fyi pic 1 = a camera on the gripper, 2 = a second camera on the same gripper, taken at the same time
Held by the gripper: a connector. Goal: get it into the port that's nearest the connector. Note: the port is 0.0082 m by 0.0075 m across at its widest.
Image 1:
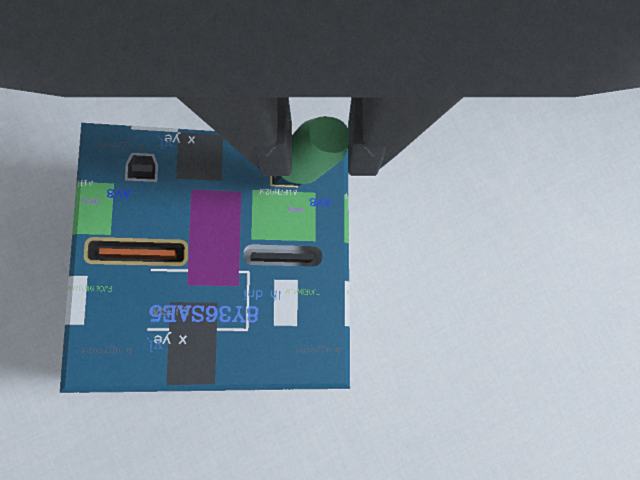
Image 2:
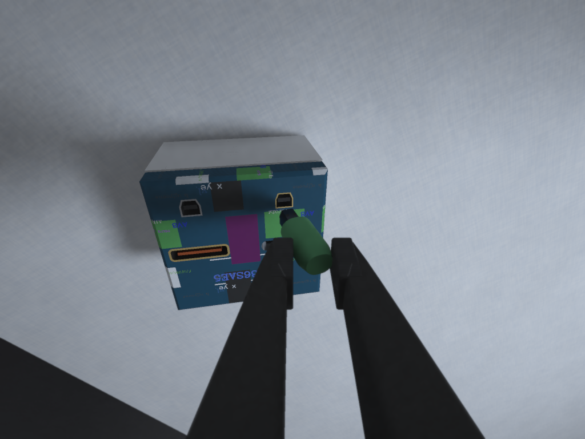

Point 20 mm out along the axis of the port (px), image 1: [291, 155]
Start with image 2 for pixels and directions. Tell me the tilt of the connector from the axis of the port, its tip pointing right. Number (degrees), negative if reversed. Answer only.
-9.5
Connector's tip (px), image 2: [287, 215]
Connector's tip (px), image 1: [287, 174]
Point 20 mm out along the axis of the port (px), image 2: [290, 220]
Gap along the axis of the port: 10.2 mm
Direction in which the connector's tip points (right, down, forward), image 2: [-0.34, -0.50, 0.79]
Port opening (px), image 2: [284, 200]
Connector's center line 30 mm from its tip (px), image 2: [311, 251]
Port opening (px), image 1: [284, 174]
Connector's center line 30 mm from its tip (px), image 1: [318, 145]
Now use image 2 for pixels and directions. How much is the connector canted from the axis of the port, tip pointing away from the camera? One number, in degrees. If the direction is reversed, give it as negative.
-3.0
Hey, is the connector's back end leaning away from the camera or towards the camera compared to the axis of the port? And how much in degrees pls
Away, 3.0°
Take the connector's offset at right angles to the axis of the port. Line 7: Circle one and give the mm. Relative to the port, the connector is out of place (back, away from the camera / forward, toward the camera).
Back, away from the camera, 2.8 mm
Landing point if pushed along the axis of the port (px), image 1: [283, 182]
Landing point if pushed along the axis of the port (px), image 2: [284, 205]
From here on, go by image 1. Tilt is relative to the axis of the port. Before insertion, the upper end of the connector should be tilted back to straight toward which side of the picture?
Left
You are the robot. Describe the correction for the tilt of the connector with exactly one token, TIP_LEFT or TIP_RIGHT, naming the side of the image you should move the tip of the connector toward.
TIP_RIGHT
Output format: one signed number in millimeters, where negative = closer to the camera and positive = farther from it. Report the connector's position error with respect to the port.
-2.8
